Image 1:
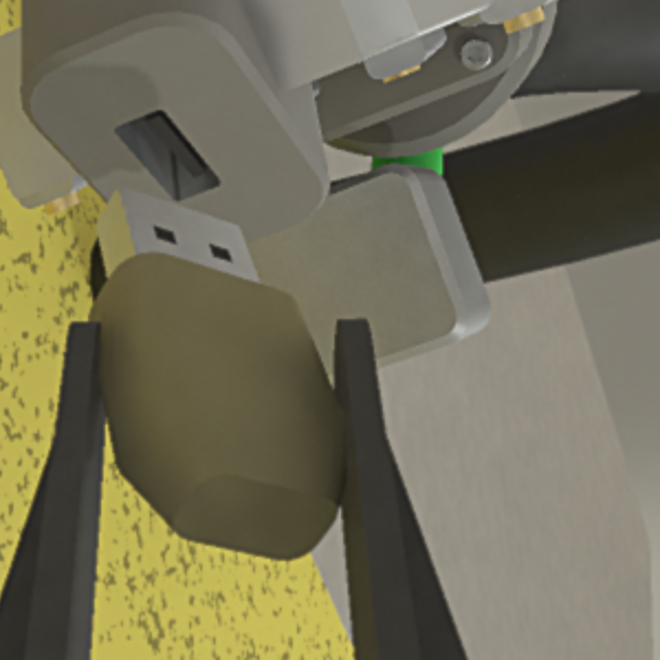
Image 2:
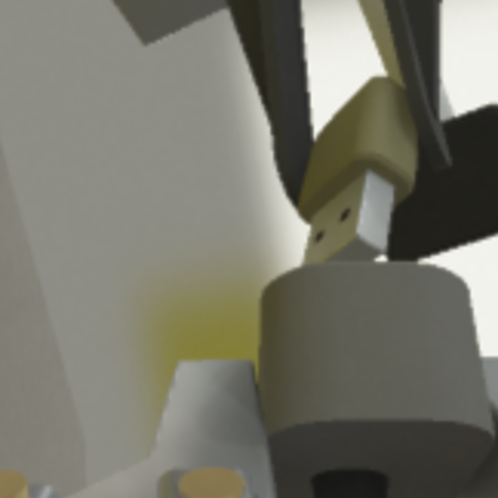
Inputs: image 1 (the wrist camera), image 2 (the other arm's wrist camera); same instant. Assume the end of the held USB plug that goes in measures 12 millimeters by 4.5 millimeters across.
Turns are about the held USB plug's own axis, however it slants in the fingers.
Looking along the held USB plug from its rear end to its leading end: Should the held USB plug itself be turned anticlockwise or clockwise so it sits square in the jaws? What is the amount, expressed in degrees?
Anticlockwise, 30°
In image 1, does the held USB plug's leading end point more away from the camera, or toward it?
Away
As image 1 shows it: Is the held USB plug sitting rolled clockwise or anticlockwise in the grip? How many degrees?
Clockwise, 30°
